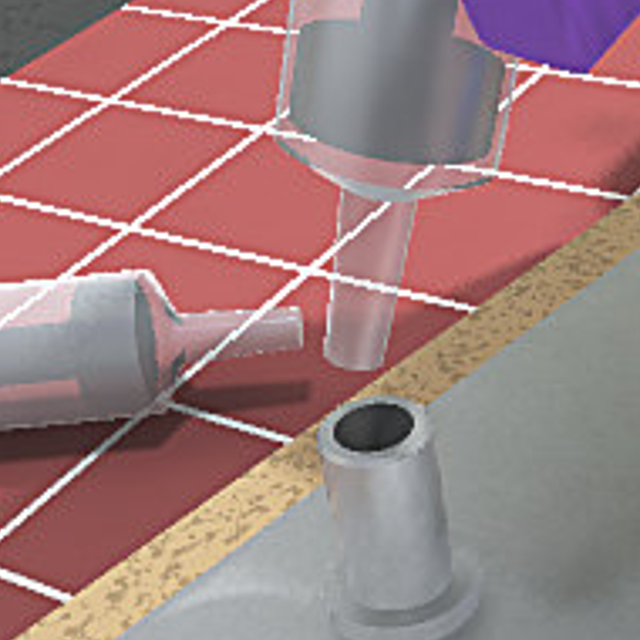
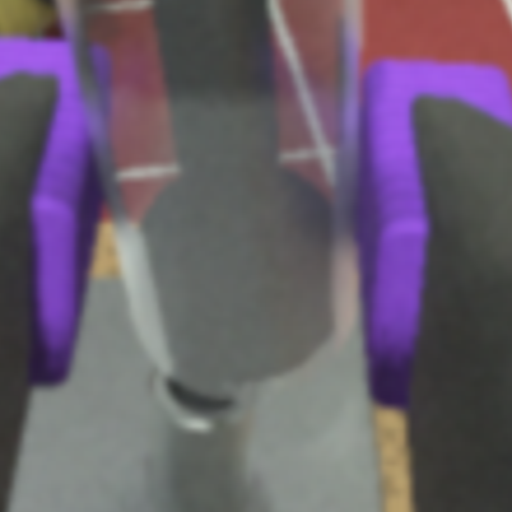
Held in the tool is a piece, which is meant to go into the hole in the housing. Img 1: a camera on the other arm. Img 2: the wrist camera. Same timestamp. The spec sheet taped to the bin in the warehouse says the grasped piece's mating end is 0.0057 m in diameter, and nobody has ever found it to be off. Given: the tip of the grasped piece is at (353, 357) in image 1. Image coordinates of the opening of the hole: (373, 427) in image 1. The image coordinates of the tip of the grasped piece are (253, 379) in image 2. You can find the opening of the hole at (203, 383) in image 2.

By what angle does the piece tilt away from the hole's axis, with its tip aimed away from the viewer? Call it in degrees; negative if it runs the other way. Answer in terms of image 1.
-7
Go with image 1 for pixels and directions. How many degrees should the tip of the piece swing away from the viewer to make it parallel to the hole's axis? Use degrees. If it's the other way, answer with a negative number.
7
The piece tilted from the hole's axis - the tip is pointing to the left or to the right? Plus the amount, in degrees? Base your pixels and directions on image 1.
left, 18°
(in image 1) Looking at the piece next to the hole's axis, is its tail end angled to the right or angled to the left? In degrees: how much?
right, 18°
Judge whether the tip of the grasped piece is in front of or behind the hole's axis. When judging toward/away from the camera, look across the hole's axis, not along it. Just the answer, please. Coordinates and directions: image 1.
behind
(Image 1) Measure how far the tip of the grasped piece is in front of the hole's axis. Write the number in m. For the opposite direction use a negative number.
-0.0046
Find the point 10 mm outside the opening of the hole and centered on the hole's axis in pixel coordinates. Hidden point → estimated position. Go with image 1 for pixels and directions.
(353, 318)
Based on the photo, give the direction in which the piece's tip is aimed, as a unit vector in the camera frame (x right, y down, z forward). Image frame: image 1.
[-0.17, 0.88, 0.45]
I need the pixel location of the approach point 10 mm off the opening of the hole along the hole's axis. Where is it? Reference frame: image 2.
(207, 302)
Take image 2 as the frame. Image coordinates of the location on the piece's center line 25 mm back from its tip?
(238, 248)
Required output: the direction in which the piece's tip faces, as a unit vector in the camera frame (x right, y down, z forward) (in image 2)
[0.07, 0.50, 0.86]
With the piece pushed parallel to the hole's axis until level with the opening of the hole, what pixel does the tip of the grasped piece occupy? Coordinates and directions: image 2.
(251, 407)
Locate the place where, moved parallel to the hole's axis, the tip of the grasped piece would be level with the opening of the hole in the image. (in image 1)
(360, 394)
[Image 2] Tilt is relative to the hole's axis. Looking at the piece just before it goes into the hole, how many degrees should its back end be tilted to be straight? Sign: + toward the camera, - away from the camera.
-19°
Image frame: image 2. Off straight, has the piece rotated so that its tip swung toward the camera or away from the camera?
Away from the camera
